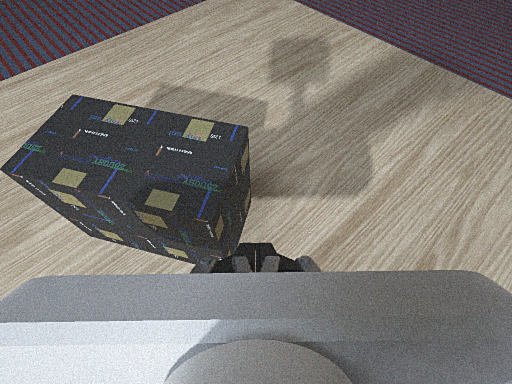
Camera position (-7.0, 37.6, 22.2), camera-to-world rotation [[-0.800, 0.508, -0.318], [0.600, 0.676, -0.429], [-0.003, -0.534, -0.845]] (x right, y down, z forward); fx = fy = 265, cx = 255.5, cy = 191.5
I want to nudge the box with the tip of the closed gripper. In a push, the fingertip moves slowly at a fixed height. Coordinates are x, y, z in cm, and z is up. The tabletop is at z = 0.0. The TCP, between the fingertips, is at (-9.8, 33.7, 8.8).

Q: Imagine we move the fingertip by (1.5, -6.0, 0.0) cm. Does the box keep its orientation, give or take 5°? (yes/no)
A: yes

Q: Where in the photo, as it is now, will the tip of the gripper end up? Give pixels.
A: (175, 188)

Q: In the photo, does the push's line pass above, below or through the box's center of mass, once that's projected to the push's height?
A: Through it
